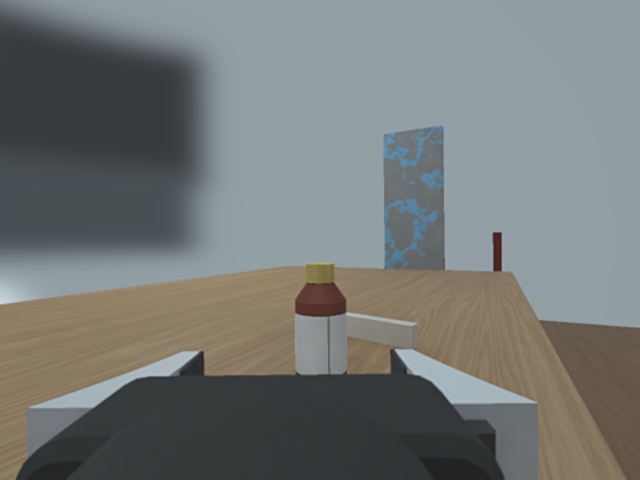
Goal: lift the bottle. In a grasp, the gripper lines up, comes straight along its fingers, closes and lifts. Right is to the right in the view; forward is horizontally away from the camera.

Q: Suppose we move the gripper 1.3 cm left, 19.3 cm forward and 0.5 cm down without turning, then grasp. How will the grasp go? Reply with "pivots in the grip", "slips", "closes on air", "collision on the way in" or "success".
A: collision on the way in

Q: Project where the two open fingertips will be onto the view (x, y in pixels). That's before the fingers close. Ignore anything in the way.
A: (256, 299) and (336, 298)

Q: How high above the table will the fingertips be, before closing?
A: 8.3 cm

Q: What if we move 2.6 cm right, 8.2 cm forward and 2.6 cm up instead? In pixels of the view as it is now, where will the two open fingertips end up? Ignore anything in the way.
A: (285, 280) and (404, 278)

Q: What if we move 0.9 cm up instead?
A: (204, 345) and (389, 343)

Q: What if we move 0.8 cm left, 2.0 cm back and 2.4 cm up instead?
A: (164, 319) and (378, 317)

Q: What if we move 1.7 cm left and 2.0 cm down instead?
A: (163, 416) and (348, 414)
